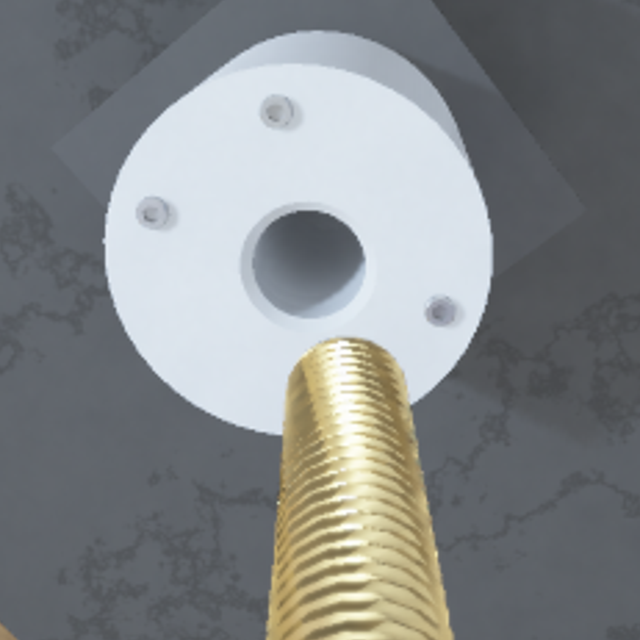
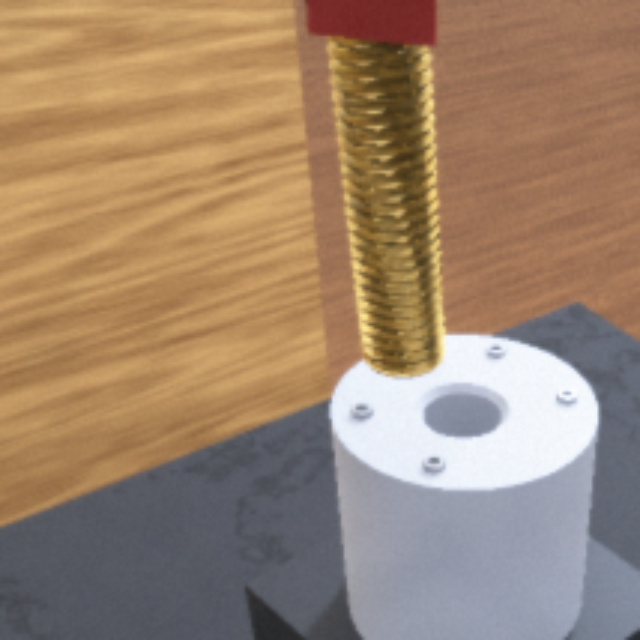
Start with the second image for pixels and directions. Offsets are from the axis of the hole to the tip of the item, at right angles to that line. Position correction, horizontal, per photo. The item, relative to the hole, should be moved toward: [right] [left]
Right
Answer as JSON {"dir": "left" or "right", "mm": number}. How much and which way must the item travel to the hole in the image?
{"dir": "right", "mm": 13.9}
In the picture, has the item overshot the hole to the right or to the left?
It has overshot to the left.
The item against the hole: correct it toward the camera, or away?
away
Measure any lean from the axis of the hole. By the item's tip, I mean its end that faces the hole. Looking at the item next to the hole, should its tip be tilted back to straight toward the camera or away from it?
Its tip should be tilted back toward the camera.
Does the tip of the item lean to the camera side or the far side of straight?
It leans to the far side, by 3°.
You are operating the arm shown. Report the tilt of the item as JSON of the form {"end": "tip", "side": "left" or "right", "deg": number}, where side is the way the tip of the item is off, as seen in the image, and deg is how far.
{"end": "tip", "side": "right", "deg": 2}
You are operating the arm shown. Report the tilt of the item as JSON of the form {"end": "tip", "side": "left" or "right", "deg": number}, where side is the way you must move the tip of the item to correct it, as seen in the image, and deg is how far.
{"end": "tip", "side": "left", "deg": 2}
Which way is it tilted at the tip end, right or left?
right
